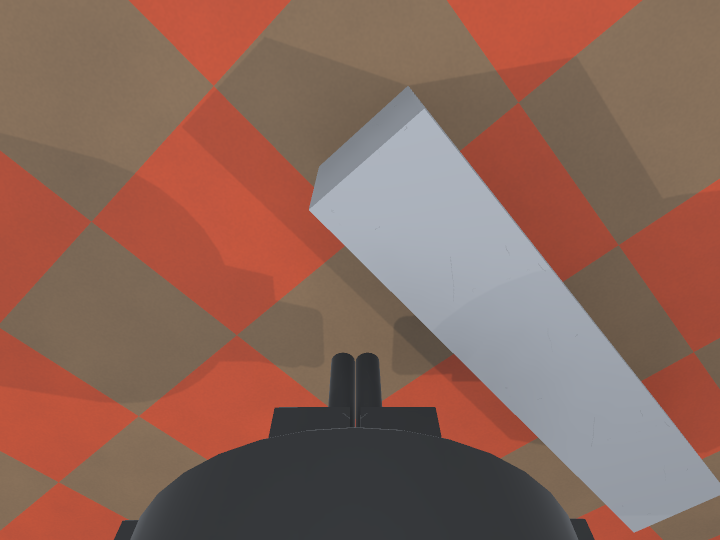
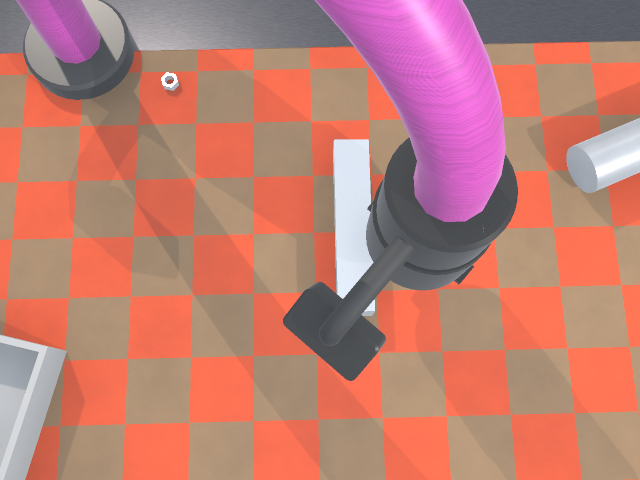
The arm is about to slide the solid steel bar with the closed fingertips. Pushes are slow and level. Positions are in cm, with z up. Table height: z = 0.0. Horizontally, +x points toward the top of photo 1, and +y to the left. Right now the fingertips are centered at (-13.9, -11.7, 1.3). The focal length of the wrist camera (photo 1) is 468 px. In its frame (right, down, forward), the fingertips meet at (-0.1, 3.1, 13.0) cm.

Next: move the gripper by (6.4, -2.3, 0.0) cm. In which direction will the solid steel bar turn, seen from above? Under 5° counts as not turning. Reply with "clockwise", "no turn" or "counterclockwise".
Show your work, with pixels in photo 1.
The push goes from (355, 380) to (462, 151).
In photo 1, it goes mostly up.
The center of mass is at (536, 340).
The push's line passes left of the center of mass.
Pushing up, left of the center of mass, turns it clockwise.
Answer: clockwise
